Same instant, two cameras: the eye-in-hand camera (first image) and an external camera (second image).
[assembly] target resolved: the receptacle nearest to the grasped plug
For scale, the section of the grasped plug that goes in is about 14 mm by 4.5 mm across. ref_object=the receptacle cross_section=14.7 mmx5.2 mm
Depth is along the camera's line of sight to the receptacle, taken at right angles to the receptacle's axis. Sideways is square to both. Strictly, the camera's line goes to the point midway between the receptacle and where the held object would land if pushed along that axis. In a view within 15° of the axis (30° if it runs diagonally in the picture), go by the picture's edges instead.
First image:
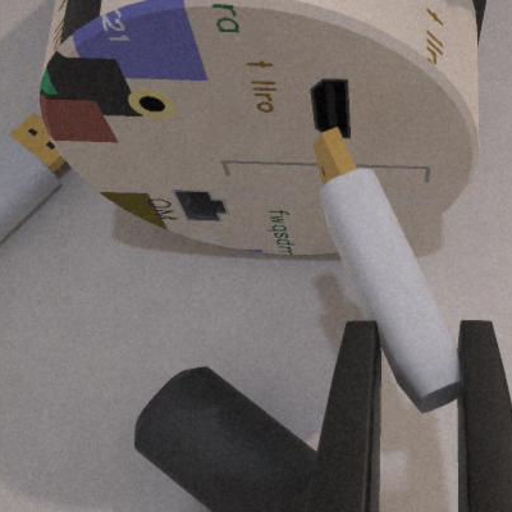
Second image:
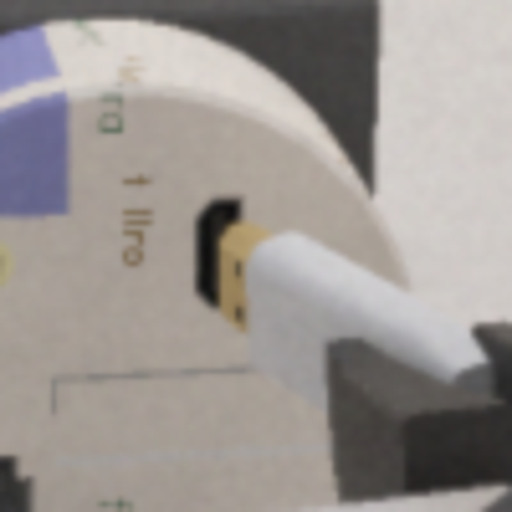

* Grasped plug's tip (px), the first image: [328, 155]
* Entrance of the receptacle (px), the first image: [331, 110]
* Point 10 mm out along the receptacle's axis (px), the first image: [328, 161]
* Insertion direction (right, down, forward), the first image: [0.02, -0.96, 0.28]
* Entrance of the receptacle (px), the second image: [218, 253]
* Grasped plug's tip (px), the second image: [233, 275]
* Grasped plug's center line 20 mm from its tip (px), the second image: [331, 333]
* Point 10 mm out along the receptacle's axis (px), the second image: [233, 285]
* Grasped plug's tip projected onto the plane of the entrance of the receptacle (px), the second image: [219, 244]
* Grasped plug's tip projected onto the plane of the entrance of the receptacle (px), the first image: [331, 105]

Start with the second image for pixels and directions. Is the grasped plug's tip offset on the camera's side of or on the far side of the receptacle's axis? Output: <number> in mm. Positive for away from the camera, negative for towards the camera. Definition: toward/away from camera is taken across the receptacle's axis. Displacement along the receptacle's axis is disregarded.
-1.1

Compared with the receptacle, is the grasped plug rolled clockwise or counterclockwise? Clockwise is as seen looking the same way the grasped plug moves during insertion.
Counterclockwise

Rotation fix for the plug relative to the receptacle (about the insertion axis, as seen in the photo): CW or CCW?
CW

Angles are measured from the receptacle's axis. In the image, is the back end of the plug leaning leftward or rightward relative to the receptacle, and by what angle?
Rightward, 22°

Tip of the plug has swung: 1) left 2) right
1
